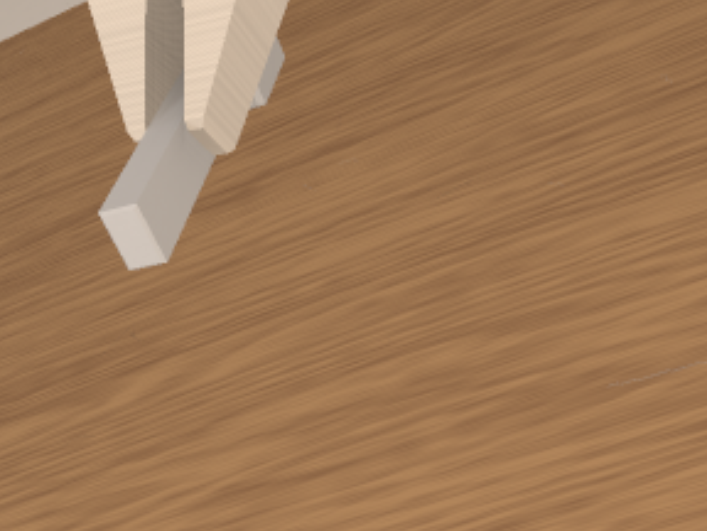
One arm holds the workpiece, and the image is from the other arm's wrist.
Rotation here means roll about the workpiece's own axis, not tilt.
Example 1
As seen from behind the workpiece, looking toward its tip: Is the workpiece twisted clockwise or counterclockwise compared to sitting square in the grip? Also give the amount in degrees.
Clockwise, 4.4°
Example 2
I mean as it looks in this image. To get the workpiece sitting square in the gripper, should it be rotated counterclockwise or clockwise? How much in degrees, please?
Clockwise, 4.4°
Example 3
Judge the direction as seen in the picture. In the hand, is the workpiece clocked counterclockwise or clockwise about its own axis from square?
Counterclockwise
